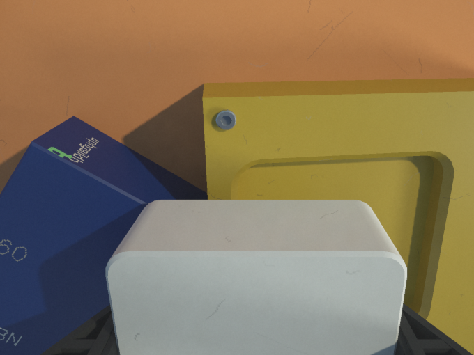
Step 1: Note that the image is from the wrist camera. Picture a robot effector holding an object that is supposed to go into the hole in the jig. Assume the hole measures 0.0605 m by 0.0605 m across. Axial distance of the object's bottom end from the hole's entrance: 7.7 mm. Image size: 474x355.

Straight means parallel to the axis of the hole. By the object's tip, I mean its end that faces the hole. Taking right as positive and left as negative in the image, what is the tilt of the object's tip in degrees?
7.6°
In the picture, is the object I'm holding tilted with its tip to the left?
No
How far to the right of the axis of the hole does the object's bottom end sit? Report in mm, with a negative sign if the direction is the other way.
-26.0
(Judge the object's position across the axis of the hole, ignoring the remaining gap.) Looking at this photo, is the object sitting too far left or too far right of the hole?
It's sitting too far left.
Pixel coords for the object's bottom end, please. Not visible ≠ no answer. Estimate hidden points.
(258, 295)
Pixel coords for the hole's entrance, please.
(341, 257)
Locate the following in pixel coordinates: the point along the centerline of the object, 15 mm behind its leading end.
(257, 340)
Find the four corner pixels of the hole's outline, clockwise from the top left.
(237, 167), (451, 156), (421, 326), (241, 347)
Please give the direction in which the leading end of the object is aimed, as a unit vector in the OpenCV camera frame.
[0.00, -0.31, 0.95]
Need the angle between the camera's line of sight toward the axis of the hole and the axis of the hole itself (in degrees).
40.2°
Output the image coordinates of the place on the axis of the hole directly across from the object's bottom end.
(350, 273)
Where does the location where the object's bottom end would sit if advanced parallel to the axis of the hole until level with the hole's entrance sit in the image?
(254, 276)
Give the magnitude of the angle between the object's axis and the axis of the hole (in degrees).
8.0°
